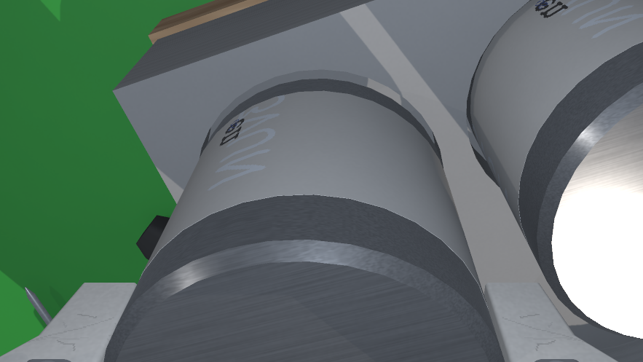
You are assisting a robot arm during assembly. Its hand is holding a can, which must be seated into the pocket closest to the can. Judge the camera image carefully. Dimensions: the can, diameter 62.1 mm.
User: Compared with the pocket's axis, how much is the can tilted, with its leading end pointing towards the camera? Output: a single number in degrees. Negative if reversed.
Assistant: -1.5
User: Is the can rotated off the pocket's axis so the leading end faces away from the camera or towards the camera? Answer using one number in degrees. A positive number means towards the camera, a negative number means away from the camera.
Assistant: -1.5
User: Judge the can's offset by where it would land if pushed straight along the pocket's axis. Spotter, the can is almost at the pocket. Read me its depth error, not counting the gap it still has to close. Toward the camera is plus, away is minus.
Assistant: +3 mm
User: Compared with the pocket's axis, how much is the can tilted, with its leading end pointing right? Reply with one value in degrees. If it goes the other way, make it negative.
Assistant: 1.6
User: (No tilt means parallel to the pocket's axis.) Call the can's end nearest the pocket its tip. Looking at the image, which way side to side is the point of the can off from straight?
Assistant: Right
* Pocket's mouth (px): (321, 186)
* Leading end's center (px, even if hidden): (322, 191)
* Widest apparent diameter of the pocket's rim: 245 px
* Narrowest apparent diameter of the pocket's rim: 211 px
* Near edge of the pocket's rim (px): (323, 69)
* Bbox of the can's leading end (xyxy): [208, 84, 434, 281]
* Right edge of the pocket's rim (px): (442, 188)
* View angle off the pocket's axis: 31.1°
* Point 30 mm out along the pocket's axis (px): (320, 254)
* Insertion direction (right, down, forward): [-0.03, -0.47, 0.88]
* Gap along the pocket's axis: 8 mm
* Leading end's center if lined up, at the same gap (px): (321, 202)
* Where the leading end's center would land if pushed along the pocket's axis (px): (322, 175)
